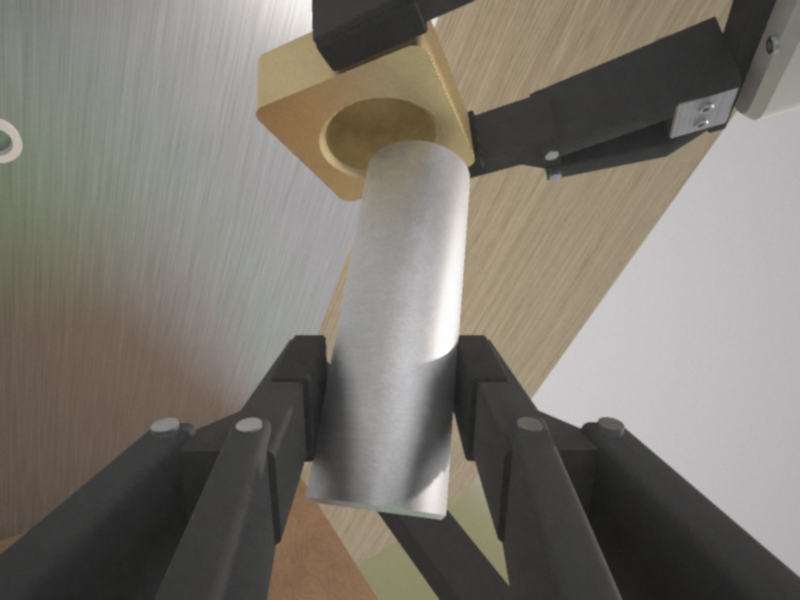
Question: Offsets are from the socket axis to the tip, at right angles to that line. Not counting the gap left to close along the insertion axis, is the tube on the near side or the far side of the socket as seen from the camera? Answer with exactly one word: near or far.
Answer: far
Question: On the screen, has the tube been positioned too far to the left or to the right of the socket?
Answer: It has been positioned too far to the right.
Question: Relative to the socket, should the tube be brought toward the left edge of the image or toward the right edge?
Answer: It should be brought toward the left edge.
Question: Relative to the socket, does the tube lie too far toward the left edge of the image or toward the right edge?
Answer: It lies too far toward the right edge.
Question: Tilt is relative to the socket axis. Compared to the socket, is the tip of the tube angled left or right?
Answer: Right.
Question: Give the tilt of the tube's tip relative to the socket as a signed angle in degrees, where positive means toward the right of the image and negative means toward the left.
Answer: +11°
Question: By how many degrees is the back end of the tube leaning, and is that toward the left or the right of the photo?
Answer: 11°, toward the left.
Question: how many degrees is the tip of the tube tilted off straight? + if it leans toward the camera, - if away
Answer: -6°
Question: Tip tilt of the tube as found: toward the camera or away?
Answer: As found, the tip is tilted 6° away from the camera.
